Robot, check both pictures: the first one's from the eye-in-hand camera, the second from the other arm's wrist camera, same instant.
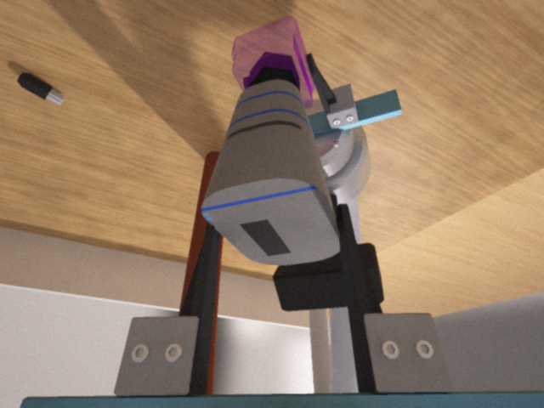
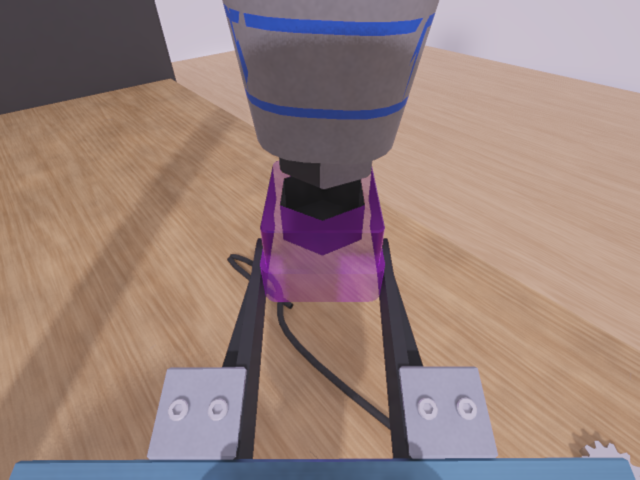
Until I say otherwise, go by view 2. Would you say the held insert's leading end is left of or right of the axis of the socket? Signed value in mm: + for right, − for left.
0.9
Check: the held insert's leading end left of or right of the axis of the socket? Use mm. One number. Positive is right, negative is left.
0.9
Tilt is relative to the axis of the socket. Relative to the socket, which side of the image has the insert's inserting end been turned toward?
Left
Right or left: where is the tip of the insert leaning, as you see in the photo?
left
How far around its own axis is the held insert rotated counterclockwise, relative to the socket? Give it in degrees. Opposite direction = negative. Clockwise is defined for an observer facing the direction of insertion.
-3.3
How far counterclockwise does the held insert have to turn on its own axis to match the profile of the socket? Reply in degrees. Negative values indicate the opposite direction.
3.3
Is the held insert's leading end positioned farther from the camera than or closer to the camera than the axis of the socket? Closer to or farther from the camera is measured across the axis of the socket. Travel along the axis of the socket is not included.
closer
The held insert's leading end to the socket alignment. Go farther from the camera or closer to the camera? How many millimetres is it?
farther, 1.7 mm
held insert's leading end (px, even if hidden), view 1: [277, 104]
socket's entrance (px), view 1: [274, 89]
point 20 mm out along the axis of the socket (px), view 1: [273, 117]
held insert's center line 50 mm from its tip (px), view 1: [278, 194]
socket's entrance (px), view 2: [322, 191]
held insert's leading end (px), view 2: [326, 161]
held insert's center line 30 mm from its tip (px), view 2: [331, 18]
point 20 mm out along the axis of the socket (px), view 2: [322, 117]
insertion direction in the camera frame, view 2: [0.00, 0.74, 0.67]
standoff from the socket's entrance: 9.7 mm
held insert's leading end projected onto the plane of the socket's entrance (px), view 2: [325, 194]
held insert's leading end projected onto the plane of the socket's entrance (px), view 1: [277, 91]
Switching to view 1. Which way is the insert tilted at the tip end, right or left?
Left
